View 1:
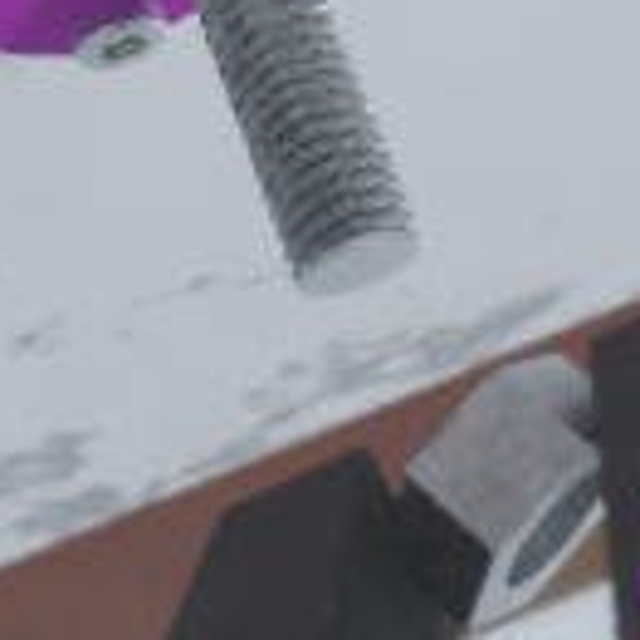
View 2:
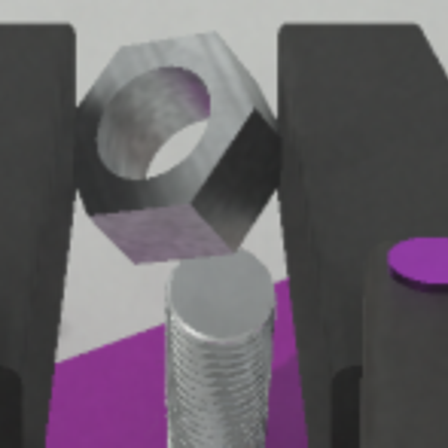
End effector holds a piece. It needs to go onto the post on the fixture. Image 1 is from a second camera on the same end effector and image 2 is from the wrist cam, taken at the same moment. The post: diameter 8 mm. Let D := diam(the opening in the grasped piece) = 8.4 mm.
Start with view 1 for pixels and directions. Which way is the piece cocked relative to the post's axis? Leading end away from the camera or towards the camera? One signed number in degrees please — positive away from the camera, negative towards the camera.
6
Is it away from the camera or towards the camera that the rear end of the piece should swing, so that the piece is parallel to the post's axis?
away
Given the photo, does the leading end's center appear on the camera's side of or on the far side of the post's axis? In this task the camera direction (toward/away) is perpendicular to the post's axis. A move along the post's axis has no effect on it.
far side
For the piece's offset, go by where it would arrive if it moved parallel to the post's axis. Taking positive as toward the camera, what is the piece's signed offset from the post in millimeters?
-2 mm
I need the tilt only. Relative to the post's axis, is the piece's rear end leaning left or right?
right
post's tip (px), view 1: (361, 268)
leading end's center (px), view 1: (467, 448)
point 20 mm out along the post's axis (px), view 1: (487, 601)
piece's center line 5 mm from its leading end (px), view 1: (533, 506)
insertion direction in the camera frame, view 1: [-0.37, -0.85, 0.38]
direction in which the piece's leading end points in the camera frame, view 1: [-0.74, -0.56, 0.38]
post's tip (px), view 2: (220, 290)
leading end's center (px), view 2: (199, 174)
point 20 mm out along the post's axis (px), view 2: (226, 125)
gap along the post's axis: 12 mm
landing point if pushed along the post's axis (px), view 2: (198, 265)
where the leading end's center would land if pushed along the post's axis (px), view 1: (396, 263)
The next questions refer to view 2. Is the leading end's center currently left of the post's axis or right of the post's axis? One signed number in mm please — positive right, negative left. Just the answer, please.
-2
